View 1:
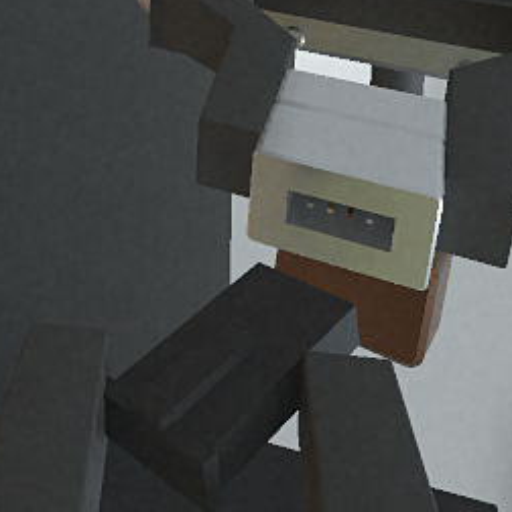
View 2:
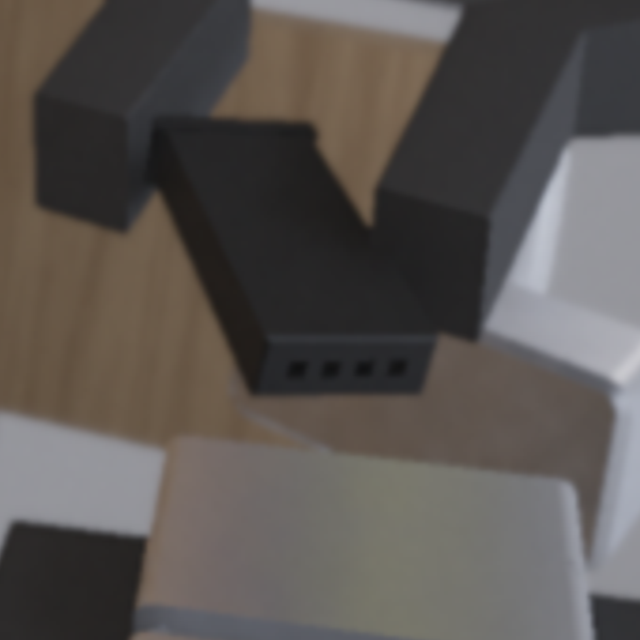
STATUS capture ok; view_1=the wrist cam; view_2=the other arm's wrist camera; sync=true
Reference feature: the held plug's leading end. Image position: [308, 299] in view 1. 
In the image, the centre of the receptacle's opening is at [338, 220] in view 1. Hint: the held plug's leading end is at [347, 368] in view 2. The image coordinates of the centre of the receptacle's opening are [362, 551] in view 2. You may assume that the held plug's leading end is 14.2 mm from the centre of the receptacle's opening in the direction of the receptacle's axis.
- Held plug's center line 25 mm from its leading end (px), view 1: [163, 433]
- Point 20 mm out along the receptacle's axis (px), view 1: [313, 338]
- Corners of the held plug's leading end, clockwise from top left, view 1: [260, 260], [357, 303], [361, 343], [264, 296]
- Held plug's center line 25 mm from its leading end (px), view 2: [234, 160]
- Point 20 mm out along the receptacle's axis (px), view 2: [370, 319]
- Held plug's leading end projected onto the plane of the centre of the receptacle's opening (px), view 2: [338, 541]
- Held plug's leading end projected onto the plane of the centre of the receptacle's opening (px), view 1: [326, 221]
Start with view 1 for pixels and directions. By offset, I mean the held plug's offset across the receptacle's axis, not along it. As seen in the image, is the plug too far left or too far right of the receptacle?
Too far left
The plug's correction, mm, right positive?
1.4 mm
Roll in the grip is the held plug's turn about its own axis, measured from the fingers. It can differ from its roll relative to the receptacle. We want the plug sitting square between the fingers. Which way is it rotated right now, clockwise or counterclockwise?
Right now it's rotated counterclockwise, by 10°.
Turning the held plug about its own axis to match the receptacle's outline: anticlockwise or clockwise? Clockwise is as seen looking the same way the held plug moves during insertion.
Clockwise
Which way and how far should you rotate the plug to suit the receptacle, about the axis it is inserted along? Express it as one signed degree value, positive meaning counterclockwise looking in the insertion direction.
-13°
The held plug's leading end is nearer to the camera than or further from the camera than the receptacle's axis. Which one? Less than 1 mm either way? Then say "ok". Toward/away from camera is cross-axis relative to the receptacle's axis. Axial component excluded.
ok
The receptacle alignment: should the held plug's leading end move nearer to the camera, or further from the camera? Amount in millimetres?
Nearer, 0.7 mm
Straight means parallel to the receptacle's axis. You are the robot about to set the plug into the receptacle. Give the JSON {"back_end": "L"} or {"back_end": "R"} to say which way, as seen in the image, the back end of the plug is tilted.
{"back_end": "L"}
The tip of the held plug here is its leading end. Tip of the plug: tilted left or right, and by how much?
Right by 24°
